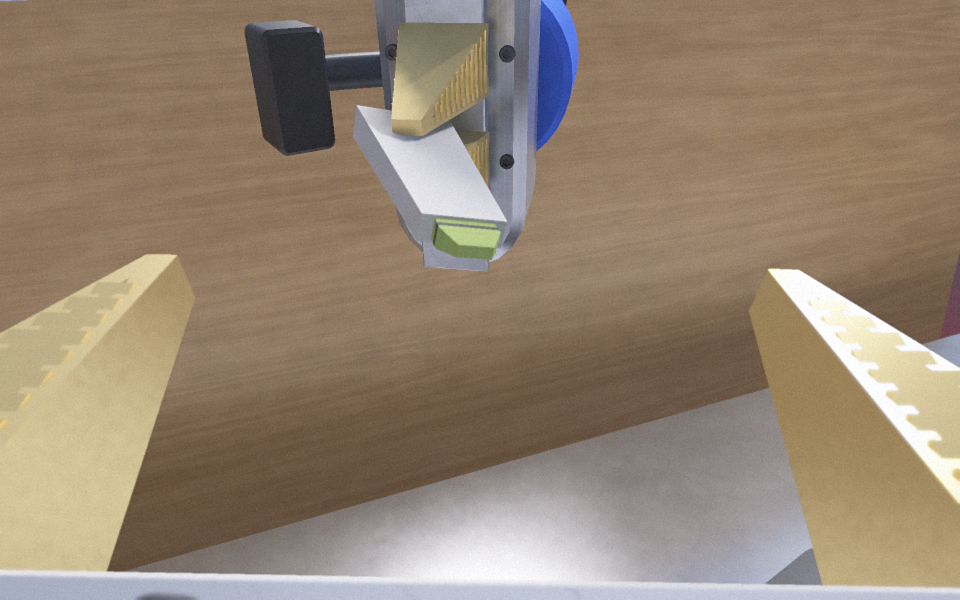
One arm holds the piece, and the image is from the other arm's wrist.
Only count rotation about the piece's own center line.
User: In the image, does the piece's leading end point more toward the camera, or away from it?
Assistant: Toward

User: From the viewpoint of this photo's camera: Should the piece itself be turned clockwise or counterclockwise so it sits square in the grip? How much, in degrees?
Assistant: Counterclockwise, 13°

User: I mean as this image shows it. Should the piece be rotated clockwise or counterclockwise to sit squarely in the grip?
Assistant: Counterclockwise
